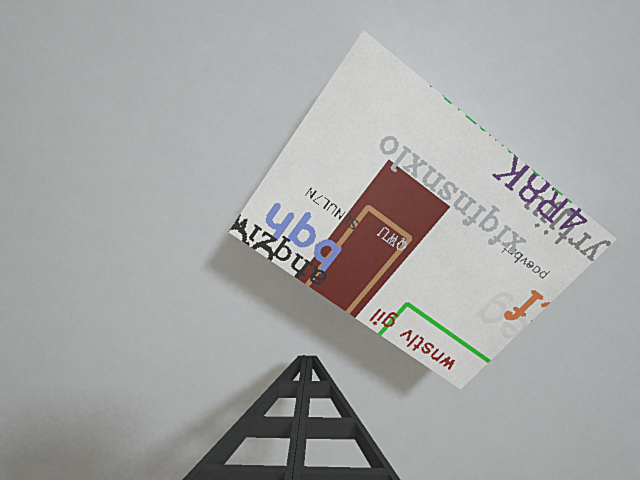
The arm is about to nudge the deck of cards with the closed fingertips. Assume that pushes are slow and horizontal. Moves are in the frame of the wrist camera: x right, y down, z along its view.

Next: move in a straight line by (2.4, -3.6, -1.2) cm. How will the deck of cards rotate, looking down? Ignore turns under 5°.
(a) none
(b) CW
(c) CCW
a
